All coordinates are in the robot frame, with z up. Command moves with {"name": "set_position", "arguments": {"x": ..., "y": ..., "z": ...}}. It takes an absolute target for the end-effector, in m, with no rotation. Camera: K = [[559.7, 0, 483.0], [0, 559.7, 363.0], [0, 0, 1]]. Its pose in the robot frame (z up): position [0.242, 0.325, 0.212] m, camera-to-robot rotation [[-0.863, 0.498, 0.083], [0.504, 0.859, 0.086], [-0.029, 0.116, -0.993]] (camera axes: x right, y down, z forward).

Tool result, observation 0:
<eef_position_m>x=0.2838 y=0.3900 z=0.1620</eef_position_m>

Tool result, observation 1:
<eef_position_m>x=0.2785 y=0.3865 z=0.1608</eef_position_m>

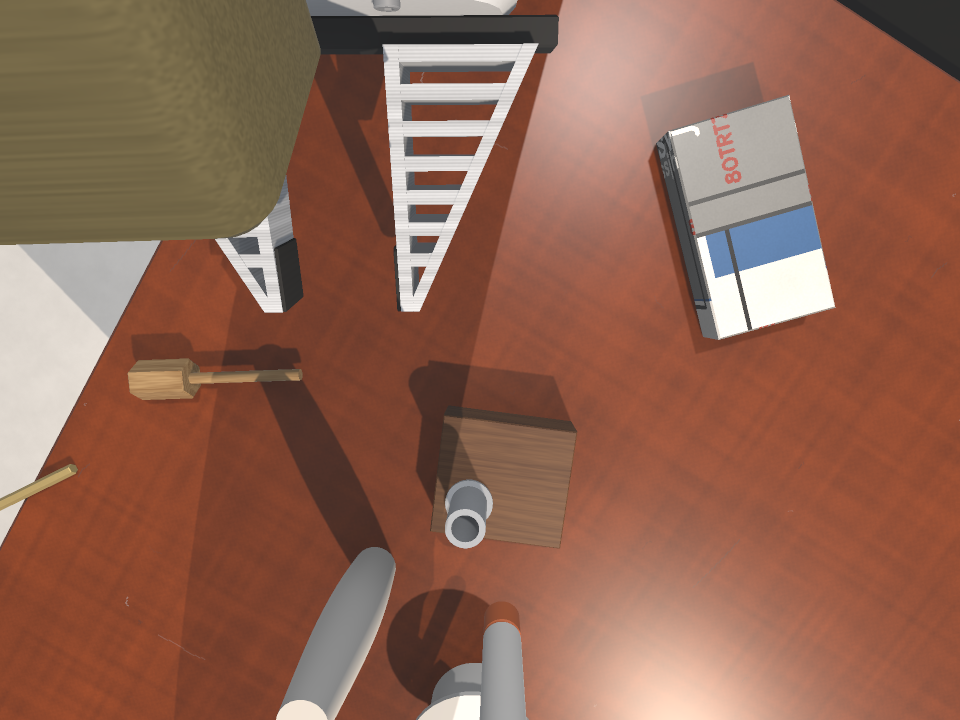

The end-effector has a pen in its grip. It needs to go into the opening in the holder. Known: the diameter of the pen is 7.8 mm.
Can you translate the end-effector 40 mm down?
{"name": "set_position", "arguments": {"x": 0.2785, "y": 0.3865, "z": 0.1208}}

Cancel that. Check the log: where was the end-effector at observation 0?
x=0.2838 y=0.3900 z=0.1620
